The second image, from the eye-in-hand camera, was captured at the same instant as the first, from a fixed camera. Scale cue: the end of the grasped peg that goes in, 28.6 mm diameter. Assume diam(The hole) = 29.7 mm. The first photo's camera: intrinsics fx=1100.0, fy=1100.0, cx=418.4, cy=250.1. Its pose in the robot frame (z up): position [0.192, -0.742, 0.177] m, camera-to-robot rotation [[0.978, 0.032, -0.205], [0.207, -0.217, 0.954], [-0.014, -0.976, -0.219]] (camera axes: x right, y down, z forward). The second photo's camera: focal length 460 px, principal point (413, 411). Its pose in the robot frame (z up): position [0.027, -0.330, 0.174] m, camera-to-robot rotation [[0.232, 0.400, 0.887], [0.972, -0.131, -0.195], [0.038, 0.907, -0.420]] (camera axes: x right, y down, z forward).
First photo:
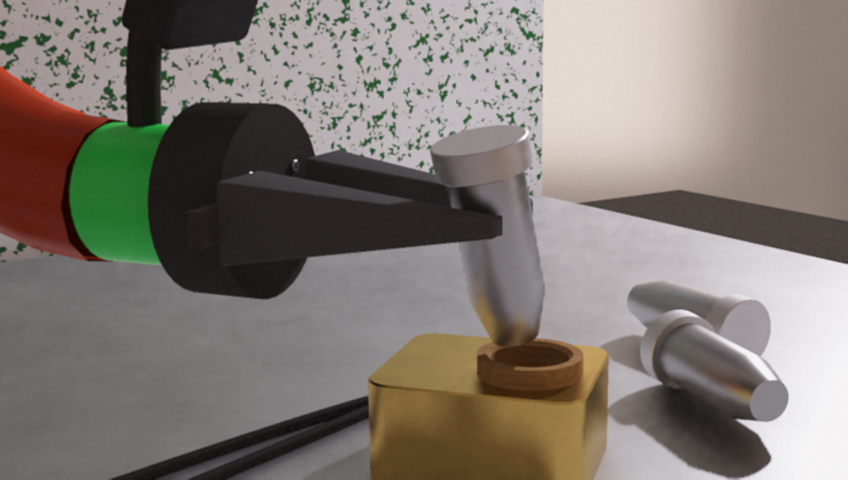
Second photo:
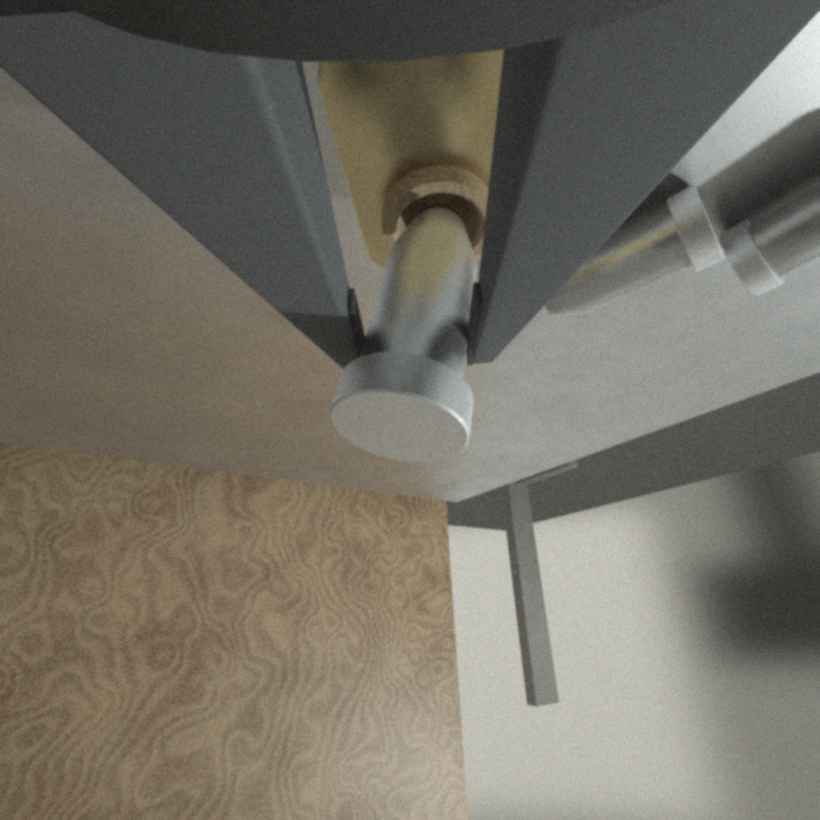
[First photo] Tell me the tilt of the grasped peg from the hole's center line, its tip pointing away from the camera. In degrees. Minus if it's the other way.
9
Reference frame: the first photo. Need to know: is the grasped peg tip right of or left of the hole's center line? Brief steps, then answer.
Tip at (515, 335), hole at (529, 353)
Gap along the axis ≈ 6.5 mm
Pushed straight in, it lands at (515, 352)
Its miss has a component of 14.8 px left
Scale that way ≈ 2.65 px/mm
Offset = 14.8 / 2.65 = 5.6 mm
=> Left
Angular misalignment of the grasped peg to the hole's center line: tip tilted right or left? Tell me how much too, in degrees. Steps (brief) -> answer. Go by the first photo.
Tip at (515, 335)
50 mm back along its center line: (492, 212)
If it were straight, that would be at (515, 205)
The difference has a component of 23.3 px left
At about 2.74 px/mm, that's 23.3 / 2.74 = 8.5 mm
Its rear end leans asin(8.5 / 50) = 10° that way, so its tip points right
=> Right, 10 degrees
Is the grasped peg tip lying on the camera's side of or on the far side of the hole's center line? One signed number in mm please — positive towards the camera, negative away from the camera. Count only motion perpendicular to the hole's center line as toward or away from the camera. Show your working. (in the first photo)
The first photo: tip at (515, 335), hole at (529, 353)
The second photo: tip at (438, 232), hole at (438, 231)
Let g be the gap along the axis, d the offset away from the first photo's camera, and s the offset to the right in the first photo
s ≈ -5.6 mm
In the first photo it looks 6.6 mm out along the axis: 0.95 g + 0.31 d = 6.6
In the second photo it looks 0.1 mm across the axis (right is positive): 0.97 d + 0.23 s = 0.1
Solving: g = 6.5 mm, d = 1.4 mm
=> -1.4
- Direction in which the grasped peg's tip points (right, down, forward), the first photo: [0.20, 0.92, 0.34]
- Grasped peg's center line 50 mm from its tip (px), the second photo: (415, 346)
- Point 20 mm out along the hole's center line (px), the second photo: (442, 275)
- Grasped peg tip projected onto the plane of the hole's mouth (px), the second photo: (437, 218)
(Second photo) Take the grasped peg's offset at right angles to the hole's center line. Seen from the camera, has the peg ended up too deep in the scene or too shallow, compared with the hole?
Too shallow
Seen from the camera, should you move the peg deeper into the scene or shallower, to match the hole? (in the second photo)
Deeper
